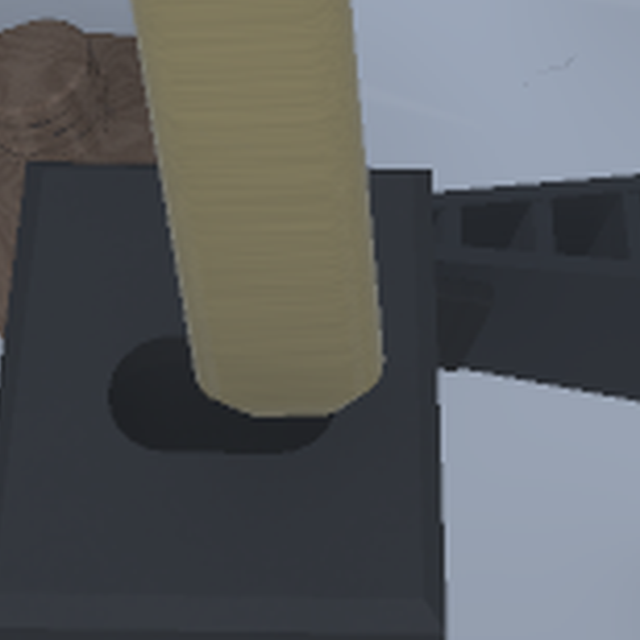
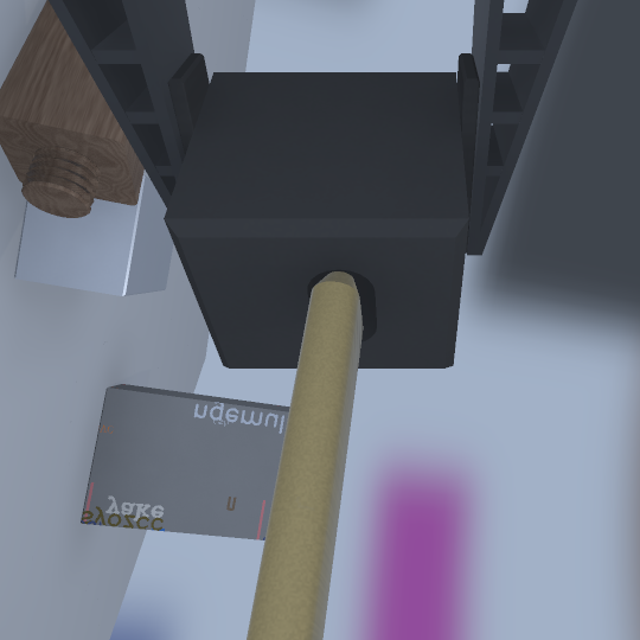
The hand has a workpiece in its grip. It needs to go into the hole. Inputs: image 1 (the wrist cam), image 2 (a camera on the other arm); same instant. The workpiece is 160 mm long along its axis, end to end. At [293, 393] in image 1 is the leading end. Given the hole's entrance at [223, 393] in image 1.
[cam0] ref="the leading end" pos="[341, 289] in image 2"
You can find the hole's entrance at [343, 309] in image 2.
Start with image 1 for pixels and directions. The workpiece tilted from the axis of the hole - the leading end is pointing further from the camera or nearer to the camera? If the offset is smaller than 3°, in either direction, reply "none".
Nearer
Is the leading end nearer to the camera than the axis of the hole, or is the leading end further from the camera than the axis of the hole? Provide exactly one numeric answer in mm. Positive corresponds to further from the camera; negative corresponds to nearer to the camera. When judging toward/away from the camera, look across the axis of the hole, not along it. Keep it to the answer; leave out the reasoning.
-0.3
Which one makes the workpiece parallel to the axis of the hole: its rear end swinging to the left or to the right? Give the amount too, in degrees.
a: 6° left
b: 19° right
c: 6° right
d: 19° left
c
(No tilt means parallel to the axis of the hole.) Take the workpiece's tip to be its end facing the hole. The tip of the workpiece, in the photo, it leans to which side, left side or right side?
right
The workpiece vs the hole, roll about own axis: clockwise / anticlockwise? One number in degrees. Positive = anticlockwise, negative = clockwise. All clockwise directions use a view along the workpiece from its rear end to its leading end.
0
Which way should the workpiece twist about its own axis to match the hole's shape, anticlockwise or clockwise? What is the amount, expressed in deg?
0°
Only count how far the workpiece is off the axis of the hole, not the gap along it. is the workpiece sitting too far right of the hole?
yes
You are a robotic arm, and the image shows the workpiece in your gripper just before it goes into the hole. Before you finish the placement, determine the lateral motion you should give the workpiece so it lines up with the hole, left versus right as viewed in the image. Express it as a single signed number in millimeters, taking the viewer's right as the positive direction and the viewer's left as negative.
-5.7 mm
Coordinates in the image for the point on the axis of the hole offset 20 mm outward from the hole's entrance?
[223, 255]
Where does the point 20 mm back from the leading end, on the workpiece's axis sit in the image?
[272, 238]
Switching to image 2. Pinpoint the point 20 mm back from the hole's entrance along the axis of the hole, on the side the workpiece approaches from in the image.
[334, 421]
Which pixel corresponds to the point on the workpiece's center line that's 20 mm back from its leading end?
[322, 411]
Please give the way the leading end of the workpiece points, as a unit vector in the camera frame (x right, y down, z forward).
[0.07, -0.84, 0.53]
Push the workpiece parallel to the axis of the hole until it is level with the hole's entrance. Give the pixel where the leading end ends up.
[342, 286]
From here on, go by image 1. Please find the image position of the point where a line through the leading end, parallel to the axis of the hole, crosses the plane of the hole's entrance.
[292, 397]
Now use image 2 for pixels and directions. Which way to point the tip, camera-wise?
Away from the camera.
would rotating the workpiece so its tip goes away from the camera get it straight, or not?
yes
